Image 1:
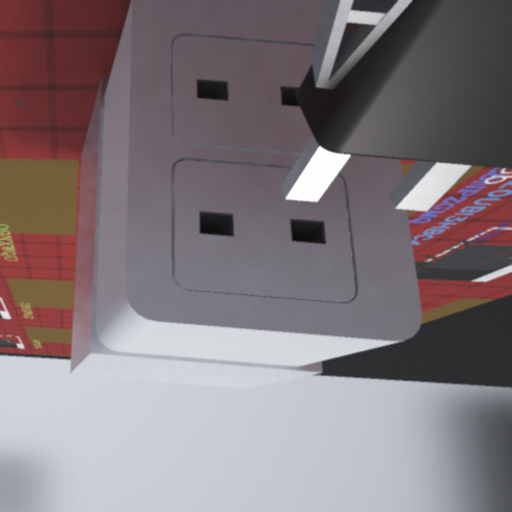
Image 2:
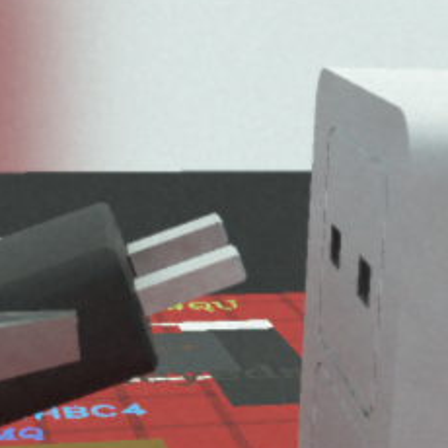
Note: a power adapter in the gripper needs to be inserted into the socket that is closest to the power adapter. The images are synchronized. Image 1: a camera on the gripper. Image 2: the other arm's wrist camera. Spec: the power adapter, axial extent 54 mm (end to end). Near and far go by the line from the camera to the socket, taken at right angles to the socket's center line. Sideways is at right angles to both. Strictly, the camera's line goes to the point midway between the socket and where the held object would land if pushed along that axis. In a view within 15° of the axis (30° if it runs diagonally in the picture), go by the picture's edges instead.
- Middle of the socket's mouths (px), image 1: [262, 227]
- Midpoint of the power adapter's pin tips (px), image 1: [351, 200]
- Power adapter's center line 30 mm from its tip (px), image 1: [472, 48]
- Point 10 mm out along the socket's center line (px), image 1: [286, 207]
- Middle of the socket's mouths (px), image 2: [348, 263]
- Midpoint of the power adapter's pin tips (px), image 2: [231, 243]
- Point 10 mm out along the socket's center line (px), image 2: [280, 262]
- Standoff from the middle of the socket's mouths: 16.2 mm
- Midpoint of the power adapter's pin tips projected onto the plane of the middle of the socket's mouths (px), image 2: [336, 244]
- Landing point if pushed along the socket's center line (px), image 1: [303, 233]
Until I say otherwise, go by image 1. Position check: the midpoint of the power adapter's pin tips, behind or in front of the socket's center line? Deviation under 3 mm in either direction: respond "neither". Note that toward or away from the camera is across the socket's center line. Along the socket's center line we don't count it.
Behind
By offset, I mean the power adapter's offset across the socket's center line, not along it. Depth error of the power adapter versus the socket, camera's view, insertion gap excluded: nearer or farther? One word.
farther
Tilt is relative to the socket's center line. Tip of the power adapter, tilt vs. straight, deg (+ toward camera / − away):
14°
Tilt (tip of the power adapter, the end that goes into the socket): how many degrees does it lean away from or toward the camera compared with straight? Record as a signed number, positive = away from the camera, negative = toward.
-14°
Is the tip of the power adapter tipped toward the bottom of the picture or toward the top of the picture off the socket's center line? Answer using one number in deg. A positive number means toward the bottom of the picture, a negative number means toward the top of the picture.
16
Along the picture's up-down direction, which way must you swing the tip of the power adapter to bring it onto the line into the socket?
Upward
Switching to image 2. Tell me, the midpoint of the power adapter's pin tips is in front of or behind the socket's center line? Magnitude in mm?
Behind, 9.6 mm
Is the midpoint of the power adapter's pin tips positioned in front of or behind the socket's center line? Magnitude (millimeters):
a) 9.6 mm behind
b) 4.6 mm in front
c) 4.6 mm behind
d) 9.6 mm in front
a
